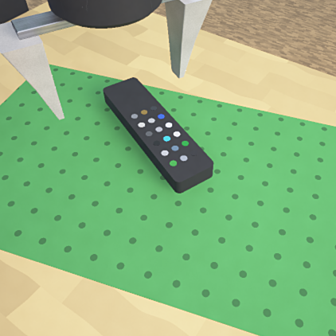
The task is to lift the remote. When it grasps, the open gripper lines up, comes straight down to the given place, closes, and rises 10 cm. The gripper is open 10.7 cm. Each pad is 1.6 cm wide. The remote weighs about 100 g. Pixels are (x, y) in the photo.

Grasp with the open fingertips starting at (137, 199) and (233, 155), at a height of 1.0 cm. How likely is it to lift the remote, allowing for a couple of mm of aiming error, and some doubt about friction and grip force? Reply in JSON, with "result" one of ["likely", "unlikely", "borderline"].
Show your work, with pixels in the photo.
Way in: clear.
The fingers overlap it by 0.8 cm from their tips.
Width at the pads: 4.3 cm
Once gripped, the pads press on it head-on.
Weight: about 100 g
Center of mass: (153, 128), 7.7 cm horizontally from the middle of where it's gripped
The pads can hold that.
Answer: {"result": "likely"}
